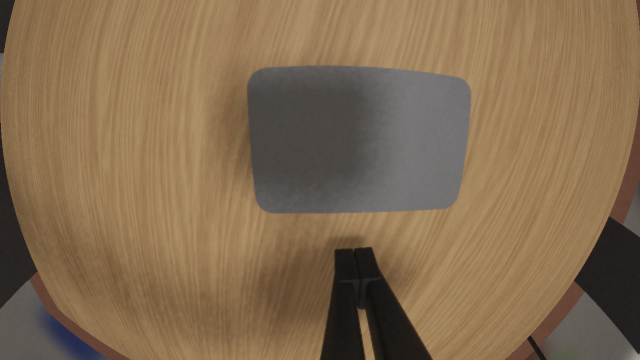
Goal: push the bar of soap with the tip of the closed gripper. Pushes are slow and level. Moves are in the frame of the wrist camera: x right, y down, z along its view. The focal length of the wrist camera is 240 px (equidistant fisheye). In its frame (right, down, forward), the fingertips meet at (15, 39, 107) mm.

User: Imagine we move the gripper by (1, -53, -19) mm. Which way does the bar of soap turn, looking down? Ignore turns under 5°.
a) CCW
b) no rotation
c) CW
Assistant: b

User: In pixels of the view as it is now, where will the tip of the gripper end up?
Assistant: (363, 142)

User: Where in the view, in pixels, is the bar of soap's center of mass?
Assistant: (361, 137)

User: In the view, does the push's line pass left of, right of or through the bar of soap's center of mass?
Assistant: Through it
